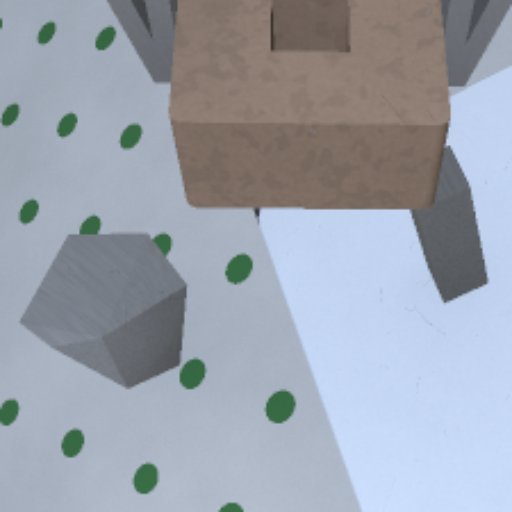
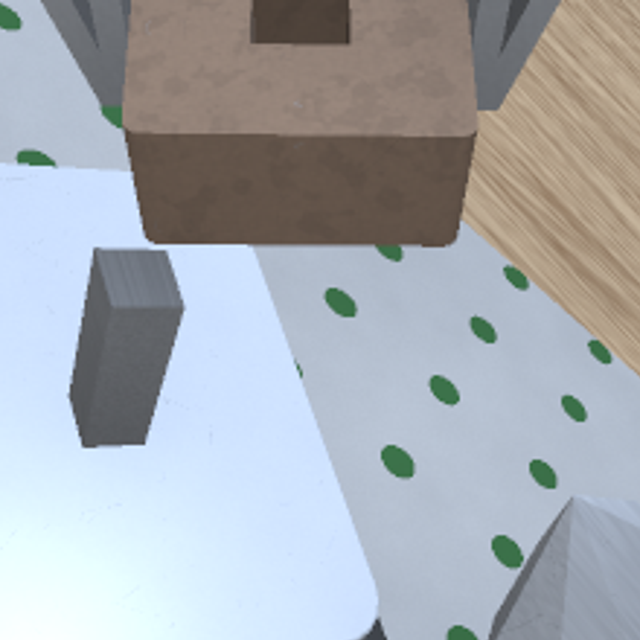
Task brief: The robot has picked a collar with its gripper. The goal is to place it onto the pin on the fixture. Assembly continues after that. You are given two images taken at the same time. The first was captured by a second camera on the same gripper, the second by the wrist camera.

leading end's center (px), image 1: (310, 117)
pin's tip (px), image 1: (433, 178)
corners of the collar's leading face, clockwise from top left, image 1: (198, 32), (421, 35), (434, 211), (185, 209)
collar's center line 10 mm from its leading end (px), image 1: (310, 55)
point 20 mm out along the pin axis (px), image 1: (410, 88)
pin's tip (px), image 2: (139, 277)
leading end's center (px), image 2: (300, 130)
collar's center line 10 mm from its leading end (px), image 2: (300, 50)
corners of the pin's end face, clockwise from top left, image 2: (94, 247), (166, 249), (185, 307), (111, 306)
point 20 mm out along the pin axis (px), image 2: (170, 145)
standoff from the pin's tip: 23.5 mm
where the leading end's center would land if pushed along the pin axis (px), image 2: (247, 280)
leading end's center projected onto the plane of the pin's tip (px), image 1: (352, 216)

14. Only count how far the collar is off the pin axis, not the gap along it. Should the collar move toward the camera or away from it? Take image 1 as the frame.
away

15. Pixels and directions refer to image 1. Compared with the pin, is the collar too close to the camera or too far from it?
Too close

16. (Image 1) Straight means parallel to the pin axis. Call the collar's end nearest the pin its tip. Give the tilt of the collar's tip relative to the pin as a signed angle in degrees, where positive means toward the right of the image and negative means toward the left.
-19°

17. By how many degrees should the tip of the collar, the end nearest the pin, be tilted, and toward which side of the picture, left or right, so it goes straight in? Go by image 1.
19° to the right

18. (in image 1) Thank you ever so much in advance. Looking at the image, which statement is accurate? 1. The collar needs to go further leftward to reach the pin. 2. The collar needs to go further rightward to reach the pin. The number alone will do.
2

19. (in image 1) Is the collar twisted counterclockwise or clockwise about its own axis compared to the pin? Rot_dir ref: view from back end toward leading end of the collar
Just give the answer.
clockwise

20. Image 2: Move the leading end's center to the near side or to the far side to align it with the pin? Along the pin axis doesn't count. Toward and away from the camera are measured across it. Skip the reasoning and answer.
near side

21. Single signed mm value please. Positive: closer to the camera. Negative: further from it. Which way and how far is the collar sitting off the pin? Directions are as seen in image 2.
-6.7
